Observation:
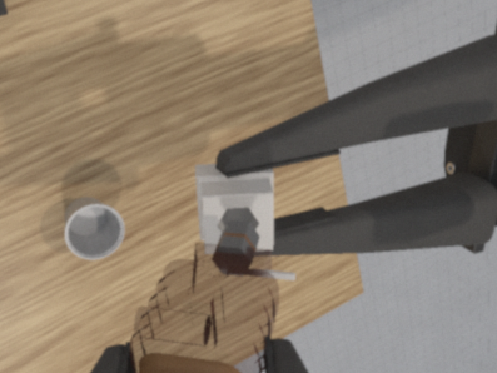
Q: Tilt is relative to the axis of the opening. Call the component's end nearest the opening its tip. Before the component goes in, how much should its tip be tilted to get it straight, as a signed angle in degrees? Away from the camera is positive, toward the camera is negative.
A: +7°

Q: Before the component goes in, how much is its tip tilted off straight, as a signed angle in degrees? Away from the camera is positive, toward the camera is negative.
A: -7°

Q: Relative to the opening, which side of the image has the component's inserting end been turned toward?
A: Right

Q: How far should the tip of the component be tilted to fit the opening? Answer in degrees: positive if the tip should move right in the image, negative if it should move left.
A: -17°
